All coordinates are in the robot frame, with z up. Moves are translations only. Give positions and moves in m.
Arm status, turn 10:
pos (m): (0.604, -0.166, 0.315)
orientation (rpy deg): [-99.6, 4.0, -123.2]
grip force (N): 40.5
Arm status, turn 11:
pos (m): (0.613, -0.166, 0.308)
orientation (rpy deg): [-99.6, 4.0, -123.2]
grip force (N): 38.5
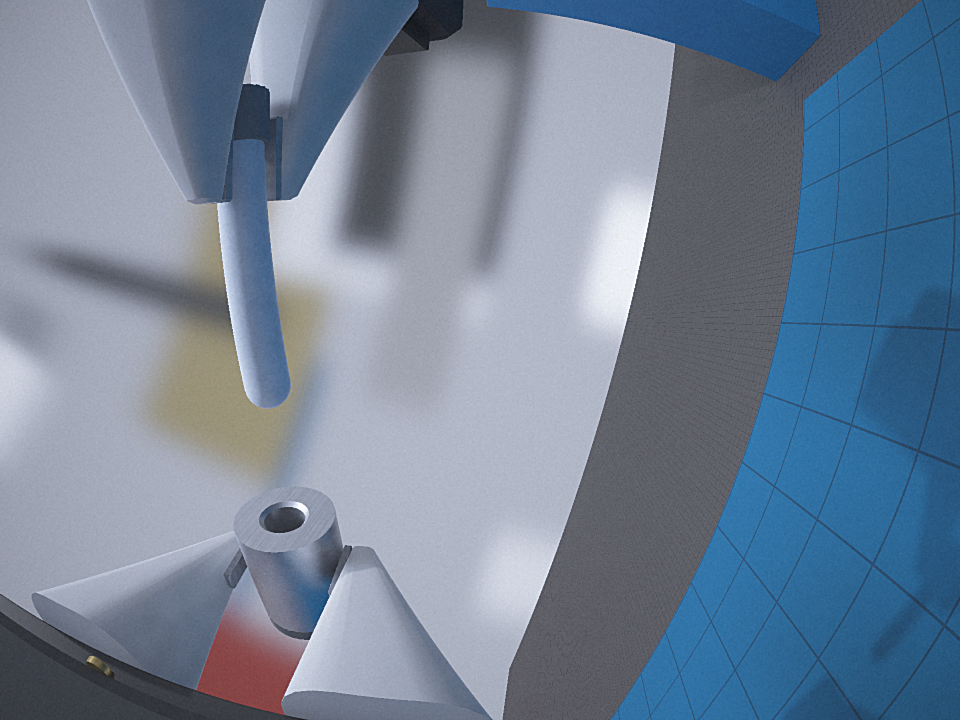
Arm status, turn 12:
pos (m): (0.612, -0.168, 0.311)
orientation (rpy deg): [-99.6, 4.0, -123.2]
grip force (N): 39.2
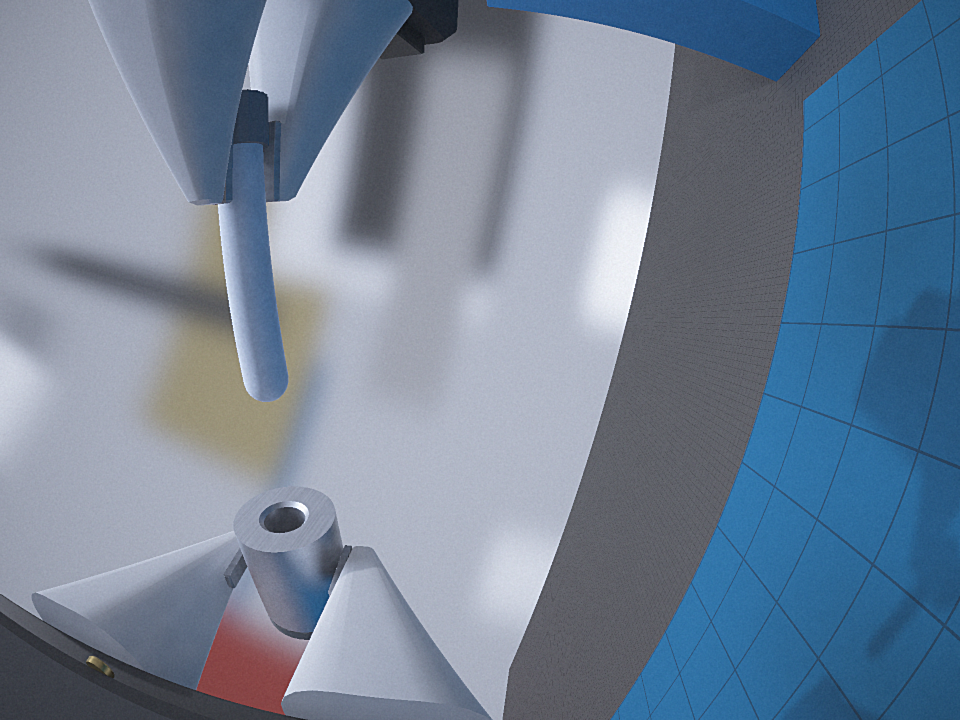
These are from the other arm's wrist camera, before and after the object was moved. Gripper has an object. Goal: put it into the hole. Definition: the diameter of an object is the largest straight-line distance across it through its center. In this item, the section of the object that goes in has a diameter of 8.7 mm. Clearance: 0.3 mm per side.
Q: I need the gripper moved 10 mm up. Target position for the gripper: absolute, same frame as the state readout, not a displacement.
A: (0.612, -0.168, 0.321)

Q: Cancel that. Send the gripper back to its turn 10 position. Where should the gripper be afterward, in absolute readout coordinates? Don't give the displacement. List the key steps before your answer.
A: Now at (0.612, -0.168, 0.311)
Move by (-0.008, 0.002, 0.004)
x: 0.612 - 0.008 = 0.604
y: -0.168 + 0.002 = -0.166
z: 0.311 + 0.004 = 0.315
So: (0.604, -0.166, 0.315)
